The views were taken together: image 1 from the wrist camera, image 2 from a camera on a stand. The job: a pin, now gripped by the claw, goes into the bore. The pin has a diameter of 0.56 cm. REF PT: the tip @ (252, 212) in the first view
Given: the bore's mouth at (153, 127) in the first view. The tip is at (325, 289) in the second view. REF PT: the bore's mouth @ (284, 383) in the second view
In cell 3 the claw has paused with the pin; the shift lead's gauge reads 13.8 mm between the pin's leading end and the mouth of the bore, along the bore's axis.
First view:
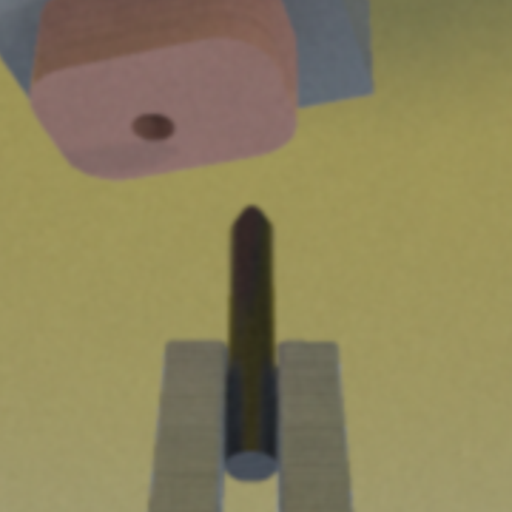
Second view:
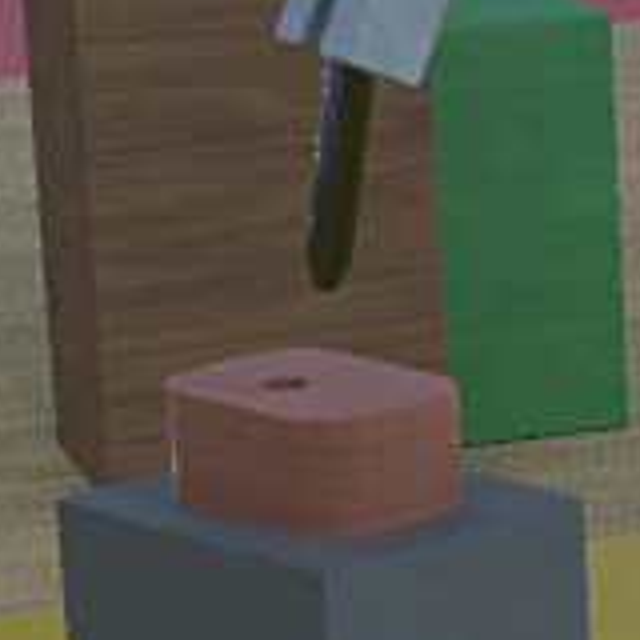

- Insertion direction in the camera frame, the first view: [0.02, -0.86, 0.51]
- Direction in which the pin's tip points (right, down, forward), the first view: [0.02, -0.75, 0.67]

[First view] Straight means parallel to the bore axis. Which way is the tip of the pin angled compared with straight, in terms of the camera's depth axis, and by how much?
Away from the camera, 11°

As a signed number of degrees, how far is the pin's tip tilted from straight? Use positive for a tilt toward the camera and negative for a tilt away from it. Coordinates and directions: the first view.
-11°
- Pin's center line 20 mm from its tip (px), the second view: (346, 114)
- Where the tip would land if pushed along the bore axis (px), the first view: (253, 126)

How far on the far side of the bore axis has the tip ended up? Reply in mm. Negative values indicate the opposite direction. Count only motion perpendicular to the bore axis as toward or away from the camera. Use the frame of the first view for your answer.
-1.0

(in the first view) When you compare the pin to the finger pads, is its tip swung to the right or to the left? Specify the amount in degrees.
0°
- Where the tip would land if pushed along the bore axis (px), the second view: (332, 407)
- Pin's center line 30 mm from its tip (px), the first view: (251, 399)
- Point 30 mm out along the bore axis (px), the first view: (140, 322)
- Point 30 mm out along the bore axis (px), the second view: (268, 128)

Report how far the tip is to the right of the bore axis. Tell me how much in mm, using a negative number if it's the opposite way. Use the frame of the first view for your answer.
13.2

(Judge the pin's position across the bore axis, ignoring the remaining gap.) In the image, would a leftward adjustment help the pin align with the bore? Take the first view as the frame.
Yes
